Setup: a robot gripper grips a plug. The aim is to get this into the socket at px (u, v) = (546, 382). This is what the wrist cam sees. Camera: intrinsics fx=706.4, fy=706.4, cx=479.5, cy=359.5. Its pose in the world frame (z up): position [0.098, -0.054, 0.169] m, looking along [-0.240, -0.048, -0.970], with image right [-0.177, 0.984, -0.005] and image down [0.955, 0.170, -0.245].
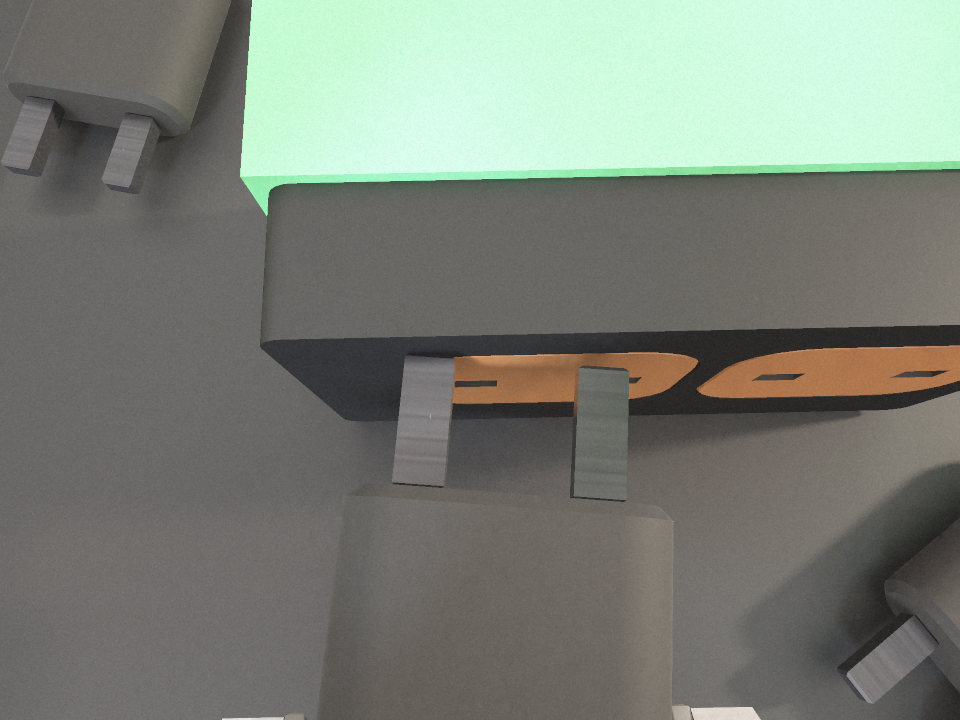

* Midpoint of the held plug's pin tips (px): [516, 363]
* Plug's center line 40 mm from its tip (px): [494, 699]
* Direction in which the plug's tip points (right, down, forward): [0.08, -0.97, 0.24]
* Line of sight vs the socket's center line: 77.8°
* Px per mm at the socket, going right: 6.5
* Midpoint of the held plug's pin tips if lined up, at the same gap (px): [546, 391]
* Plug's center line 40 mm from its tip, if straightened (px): [528, 700]
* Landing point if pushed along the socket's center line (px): [516, 352]

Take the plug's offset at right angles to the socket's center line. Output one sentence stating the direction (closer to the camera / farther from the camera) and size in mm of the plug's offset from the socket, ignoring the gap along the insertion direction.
The plug is 19.1 mm closer to the camera.

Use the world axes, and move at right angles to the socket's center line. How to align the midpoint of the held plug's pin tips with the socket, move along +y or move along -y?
+y

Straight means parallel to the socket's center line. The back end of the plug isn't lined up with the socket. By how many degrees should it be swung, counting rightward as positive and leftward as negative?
+5.6°

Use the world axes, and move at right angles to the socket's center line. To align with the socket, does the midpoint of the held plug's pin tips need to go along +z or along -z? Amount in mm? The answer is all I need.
-z, 18.8 mm

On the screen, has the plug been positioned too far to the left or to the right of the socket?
It has been positioned too far to the left.

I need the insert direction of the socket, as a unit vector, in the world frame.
[-0.98, -0.20, 0.00]

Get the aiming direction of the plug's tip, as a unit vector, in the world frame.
[-0.99, -0.10, 0.00]
